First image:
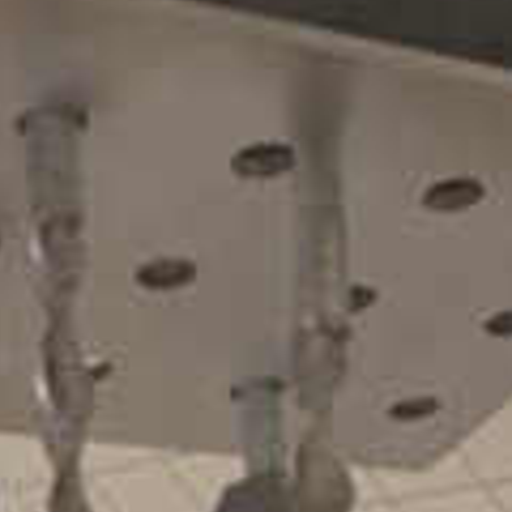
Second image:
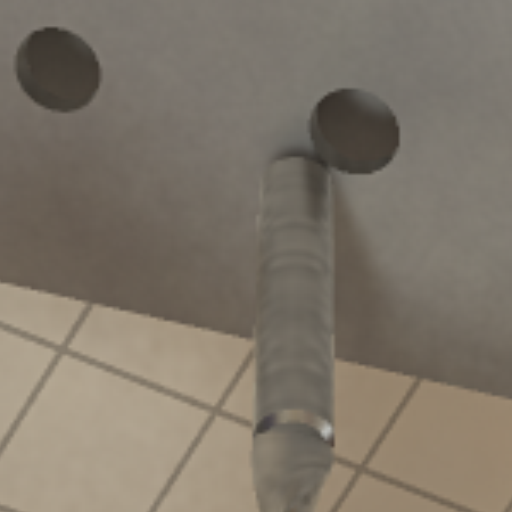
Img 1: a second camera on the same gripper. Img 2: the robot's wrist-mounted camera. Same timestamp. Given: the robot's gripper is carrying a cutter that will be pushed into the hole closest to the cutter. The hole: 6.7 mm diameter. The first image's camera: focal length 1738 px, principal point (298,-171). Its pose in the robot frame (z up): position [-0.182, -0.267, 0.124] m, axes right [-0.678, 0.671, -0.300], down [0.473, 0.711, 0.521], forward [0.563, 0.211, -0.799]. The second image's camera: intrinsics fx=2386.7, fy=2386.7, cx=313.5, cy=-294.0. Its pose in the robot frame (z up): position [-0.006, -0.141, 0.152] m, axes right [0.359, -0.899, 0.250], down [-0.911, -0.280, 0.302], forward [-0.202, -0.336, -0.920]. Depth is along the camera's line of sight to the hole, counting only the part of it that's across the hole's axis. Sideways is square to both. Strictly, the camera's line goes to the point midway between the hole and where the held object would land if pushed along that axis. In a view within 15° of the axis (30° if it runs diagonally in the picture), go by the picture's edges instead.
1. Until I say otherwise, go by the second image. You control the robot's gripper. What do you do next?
Swing the cutter's back end 18° left and 7° towards the camera, pivoting on its leading end. Move the cutter 1.9 mm right and 5.3 mm towards the camera. Then slide it straight in.
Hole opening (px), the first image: (263,161)
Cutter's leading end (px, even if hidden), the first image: (318,151)
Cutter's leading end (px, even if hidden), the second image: (295,180)
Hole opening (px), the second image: (354,131)
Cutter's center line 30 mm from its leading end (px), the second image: (292,504)
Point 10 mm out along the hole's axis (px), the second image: (320,194)
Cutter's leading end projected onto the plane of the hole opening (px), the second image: (298,175)
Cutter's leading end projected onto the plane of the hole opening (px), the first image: (316,143)
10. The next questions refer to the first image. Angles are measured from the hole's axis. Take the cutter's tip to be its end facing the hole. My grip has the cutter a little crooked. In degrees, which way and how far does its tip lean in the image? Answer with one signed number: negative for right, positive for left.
-6°
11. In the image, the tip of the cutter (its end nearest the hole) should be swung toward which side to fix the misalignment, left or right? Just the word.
left
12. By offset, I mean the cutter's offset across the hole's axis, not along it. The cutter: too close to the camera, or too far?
Too close
